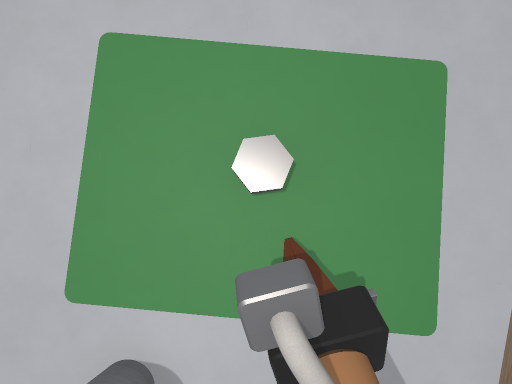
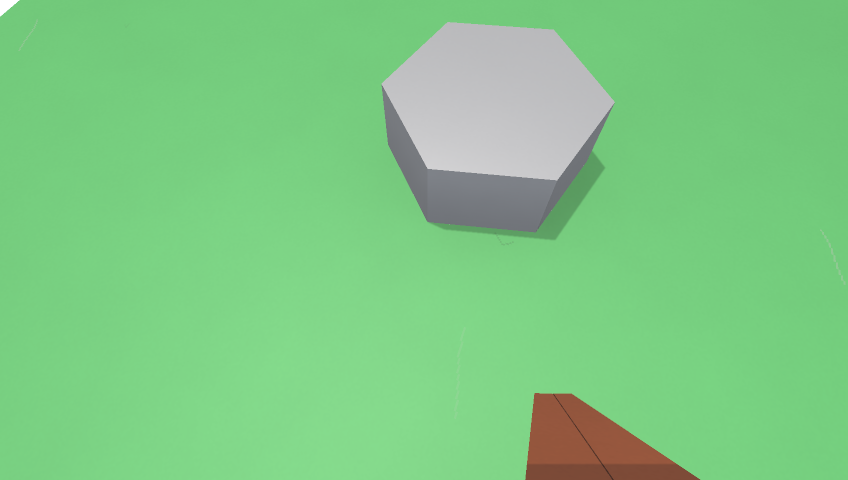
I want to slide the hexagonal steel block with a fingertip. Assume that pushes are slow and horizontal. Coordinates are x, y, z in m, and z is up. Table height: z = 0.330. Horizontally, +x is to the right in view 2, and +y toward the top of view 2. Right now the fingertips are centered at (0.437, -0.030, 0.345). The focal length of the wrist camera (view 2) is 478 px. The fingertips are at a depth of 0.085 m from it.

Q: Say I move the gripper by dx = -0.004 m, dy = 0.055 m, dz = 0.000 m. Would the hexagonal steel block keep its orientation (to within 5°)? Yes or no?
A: Yes

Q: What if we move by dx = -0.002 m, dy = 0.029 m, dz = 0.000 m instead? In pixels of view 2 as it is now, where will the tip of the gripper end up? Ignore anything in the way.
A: (521, 271)
